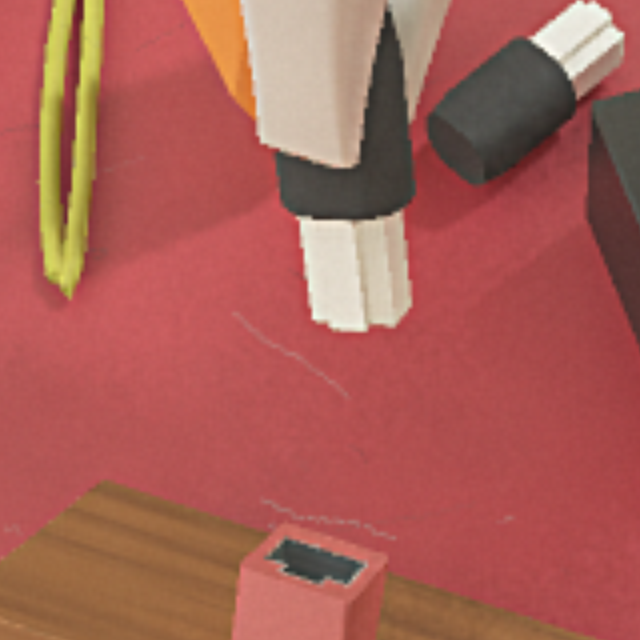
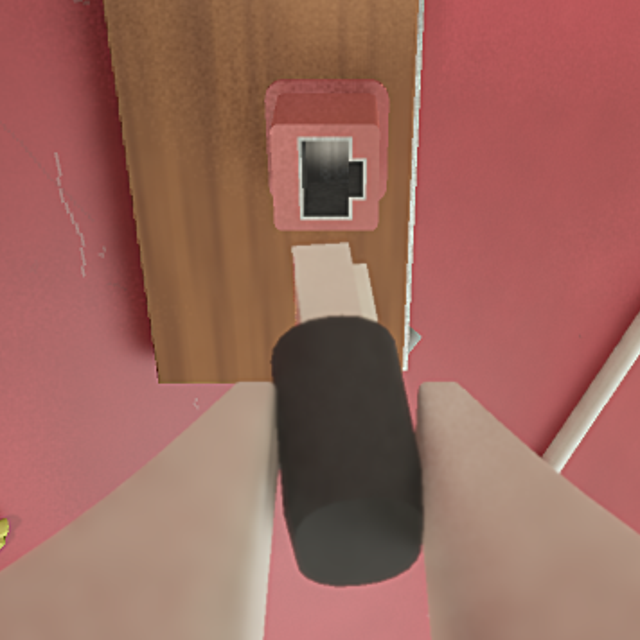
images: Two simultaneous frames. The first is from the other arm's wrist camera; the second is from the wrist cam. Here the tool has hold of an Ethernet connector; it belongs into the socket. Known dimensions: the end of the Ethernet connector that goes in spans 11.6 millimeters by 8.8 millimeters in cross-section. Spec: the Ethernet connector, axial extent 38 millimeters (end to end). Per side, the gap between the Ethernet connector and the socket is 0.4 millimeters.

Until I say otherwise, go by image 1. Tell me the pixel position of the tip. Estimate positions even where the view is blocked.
(362, 314)

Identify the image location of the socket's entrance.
(316, 561)

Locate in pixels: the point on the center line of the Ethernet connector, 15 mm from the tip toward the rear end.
(349, 201)

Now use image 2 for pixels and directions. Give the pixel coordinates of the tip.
(320, 281)

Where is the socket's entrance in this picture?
(325, 179)

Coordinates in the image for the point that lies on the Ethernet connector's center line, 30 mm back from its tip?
(349, 475)

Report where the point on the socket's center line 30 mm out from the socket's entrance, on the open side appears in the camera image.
(321, 264)

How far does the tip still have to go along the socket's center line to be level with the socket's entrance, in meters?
0.0378 m

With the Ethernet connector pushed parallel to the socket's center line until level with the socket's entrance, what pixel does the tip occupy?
(326, 169)

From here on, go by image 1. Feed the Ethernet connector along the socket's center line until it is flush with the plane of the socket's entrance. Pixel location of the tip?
(326, 564)

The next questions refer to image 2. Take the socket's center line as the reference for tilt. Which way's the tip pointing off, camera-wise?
Toward the camera.

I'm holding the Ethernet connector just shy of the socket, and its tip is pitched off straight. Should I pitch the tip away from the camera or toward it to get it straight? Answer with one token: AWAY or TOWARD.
AWAY

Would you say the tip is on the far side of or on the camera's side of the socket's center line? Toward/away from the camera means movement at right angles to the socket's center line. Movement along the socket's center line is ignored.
Camera's side

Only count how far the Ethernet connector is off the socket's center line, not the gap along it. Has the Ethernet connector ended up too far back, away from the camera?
No

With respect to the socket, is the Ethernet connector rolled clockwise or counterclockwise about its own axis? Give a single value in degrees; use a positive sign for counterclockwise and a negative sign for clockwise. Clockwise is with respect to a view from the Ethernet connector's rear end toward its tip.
0.0
